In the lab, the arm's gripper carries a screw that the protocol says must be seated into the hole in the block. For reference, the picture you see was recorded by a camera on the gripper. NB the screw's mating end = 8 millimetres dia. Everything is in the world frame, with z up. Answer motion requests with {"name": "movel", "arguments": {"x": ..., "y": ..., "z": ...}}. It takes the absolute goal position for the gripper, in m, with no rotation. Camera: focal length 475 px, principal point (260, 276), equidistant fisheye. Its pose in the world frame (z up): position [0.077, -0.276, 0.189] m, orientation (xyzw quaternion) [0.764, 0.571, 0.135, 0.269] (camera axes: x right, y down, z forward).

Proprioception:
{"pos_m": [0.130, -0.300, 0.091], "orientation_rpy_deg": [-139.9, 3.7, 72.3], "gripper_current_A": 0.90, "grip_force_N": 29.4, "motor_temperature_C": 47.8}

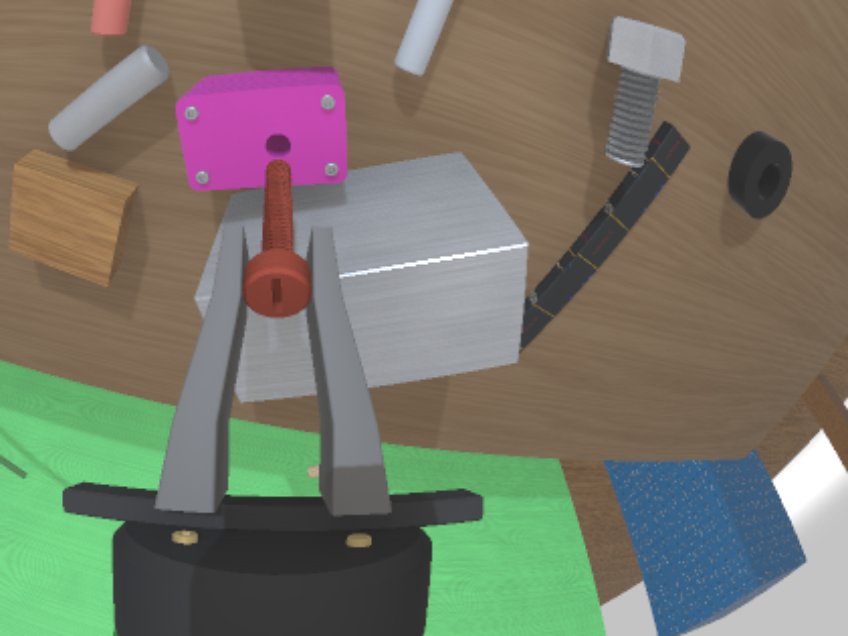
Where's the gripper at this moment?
[0.130, -0.300, 0.091]
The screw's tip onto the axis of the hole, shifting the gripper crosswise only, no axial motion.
{"name": "movel", "arguments": {"x": 0.126, "y": -0.300, "z": 0.091}}
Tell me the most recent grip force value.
29.4 N
